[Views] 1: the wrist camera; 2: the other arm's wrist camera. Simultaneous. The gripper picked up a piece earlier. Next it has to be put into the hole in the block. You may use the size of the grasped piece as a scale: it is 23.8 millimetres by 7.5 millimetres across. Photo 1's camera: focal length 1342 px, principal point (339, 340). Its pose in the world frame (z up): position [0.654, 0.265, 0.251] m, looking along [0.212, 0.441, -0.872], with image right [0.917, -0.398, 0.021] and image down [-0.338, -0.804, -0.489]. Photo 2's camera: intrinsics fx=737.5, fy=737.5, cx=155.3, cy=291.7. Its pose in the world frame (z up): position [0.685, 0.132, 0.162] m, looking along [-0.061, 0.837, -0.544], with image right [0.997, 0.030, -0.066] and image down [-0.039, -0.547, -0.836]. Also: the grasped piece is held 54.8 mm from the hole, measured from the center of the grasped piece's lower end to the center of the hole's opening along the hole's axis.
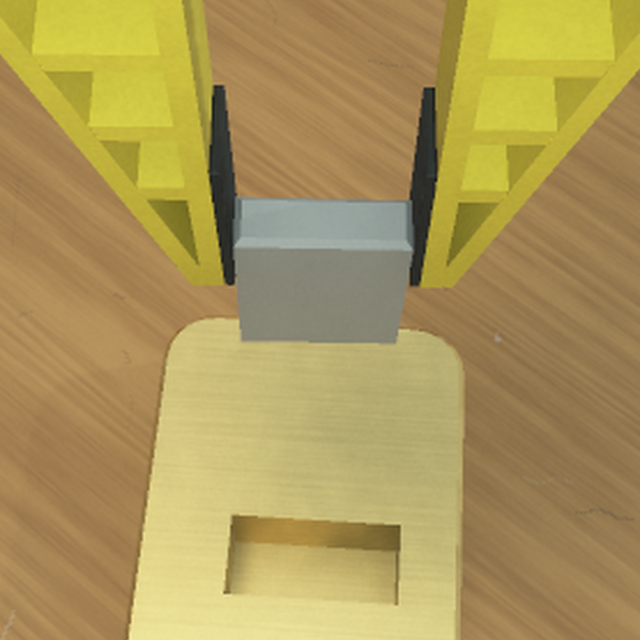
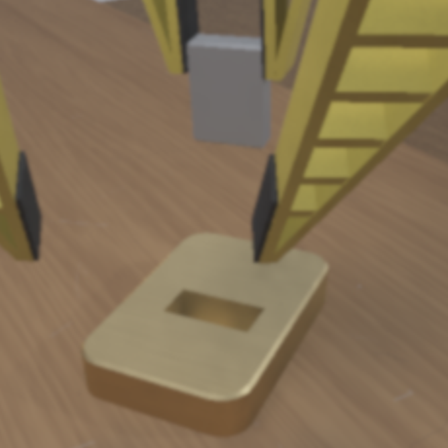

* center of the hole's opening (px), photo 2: (213, 309)
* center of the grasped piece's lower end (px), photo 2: (232, 140)
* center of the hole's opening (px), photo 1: (313, 559)
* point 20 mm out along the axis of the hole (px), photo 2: (212, 260)
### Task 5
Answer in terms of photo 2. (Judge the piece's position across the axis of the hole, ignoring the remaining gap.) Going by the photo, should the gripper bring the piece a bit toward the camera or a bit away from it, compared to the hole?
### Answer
A bit toward the camera, 17 mm.
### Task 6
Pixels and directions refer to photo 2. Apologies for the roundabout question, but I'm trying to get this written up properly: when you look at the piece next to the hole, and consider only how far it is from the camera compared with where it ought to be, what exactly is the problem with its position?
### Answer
It's too far from the camera
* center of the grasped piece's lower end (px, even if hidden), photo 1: (318, 322)
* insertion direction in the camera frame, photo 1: [-0.02, 0.49, 0.87]
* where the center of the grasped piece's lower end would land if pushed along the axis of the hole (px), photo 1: (316, 466)
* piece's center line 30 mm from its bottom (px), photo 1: (323, 231)
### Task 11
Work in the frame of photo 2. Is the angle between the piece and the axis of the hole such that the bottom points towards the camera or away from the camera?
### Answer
away
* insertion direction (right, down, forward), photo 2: [0.07, 0.84, 0.54]
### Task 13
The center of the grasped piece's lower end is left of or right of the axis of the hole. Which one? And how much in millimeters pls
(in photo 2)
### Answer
right, 7 mm
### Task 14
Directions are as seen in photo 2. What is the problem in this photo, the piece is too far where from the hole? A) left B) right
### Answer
B
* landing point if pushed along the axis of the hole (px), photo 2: (233, 282)
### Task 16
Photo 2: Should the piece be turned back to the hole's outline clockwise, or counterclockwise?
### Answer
clockwise
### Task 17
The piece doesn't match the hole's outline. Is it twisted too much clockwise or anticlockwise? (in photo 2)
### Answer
anticlockwise
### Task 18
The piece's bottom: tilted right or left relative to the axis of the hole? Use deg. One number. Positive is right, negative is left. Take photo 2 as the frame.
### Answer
1
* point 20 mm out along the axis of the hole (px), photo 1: (314, 518)
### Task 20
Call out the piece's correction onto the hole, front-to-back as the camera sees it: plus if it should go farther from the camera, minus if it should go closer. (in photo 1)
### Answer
-19 mm
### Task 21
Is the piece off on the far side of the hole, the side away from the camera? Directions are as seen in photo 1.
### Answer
Yes
